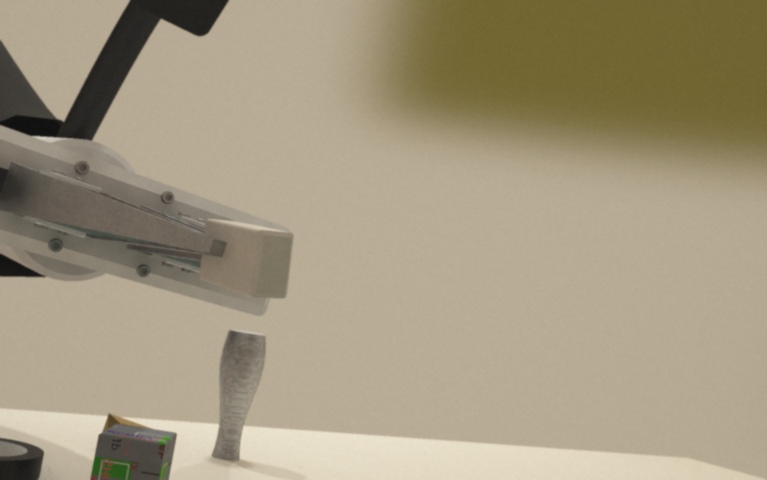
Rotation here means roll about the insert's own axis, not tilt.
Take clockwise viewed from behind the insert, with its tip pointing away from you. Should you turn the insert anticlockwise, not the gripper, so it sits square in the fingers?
Yes
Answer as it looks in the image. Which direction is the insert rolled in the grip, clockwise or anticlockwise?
Anticlockwise
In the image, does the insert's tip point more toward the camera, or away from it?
Toward
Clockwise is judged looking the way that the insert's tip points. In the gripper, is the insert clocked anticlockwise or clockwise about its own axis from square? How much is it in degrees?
13° clockwise
